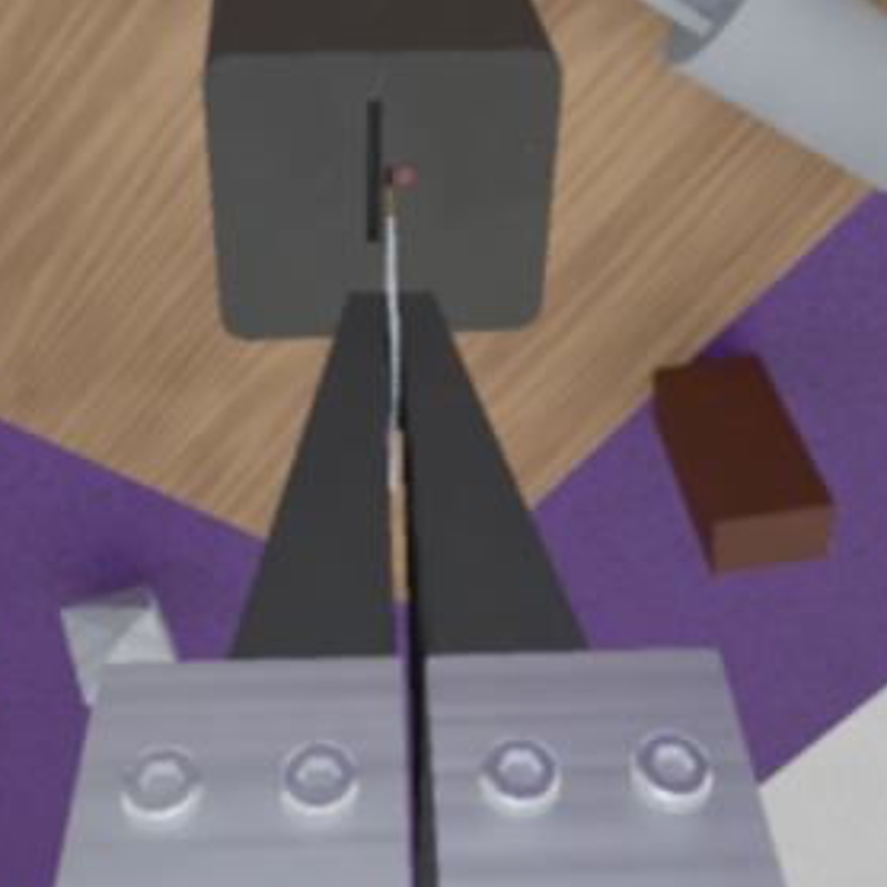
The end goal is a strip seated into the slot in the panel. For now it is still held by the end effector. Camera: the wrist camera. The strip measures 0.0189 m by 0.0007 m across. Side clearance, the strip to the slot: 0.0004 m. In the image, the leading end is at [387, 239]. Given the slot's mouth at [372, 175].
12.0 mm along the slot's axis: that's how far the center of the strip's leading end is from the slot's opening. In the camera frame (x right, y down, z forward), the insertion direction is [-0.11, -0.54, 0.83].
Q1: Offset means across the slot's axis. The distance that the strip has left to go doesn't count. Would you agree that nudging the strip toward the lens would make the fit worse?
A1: No

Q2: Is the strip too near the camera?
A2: No

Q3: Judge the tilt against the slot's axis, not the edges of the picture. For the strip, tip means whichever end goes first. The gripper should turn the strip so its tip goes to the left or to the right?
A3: So the tip goes to the left.

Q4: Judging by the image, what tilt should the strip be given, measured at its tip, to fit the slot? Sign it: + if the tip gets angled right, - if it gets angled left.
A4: -3°

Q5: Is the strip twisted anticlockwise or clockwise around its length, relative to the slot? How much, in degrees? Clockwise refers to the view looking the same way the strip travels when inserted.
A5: 0°

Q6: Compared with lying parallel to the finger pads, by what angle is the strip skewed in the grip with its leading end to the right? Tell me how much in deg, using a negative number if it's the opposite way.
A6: 0

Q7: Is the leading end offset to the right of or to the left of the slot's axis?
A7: Right

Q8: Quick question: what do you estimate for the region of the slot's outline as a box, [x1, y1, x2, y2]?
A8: [366, 102, 379, 243]

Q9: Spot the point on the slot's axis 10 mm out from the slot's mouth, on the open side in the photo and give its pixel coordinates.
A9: [378, 219]

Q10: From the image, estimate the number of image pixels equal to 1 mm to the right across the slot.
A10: 8.3

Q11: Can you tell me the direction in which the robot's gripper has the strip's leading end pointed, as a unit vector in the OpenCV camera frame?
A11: [-0.06, -0.55, 0.83]

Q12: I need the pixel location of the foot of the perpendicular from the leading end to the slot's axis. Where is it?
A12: [379, 228]

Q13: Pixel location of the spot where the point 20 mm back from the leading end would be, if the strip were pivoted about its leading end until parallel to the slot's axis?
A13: [401, 347]

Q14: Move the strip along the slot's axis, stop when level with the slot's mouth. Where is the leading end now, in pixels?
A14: [380, 185]
